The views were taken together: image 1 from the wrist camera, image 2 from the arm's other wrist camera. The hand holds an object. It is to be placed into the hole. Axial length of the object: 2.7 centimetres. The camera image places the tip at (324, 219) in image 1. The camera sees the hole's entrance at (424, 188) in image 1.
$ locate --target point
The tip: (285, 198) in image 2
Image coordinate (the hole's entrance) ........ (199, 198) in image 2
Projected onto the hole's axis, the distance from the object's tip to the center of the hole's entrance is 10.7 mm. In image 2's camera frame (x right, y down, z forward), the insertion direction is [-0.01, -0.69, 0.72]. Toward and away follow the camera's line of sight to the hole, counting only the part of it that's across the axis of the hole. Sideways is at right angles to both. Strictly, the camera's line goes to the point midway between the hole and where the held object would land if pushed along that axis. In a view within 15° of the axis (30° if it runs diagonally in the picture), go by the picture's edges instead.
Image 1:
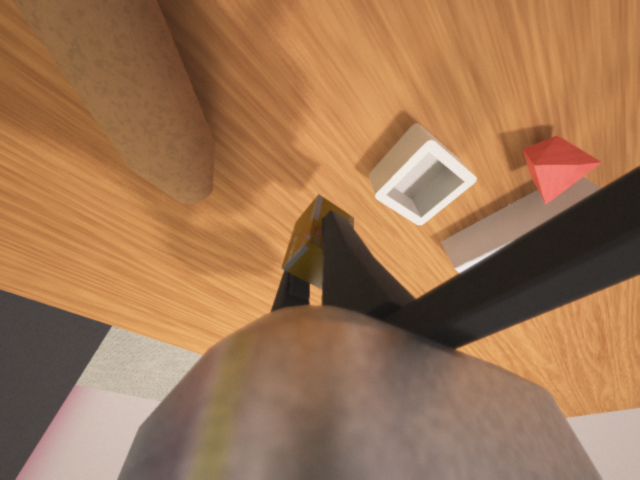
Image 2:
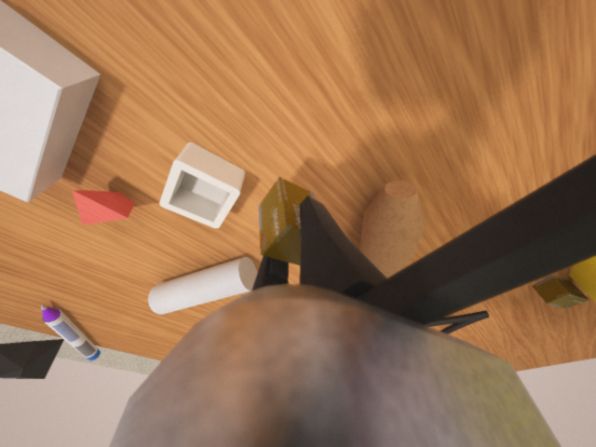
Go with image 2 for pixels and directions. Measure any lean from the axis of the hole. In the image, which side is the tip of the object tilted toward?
Left

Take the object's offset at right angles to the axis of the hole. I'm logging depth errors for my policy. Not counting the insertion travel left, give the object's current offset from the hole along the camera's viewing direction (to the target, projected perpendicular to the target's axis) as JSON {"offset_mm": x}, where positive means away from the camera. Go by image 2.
{"offset_mm": -23}
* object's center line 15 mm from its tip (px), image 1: (320, 243)
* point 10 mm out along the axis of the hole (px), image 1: (432, 202)
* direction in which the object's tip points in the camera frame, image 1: [0.11, -0.66, 0.75]
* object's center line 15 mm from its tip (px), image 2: (289, 223)
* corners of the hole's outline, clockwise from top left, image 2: (181, 169), (230, 193), (213, 222), (168, 203)
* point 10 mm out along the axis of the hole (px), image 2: (192, 212)
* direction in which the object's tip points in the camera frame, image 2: [-0.14, -0.71, 0.69]
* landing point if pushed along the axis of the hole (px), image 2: (286, 184)
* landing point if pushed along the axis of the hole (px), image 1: (323, 204)
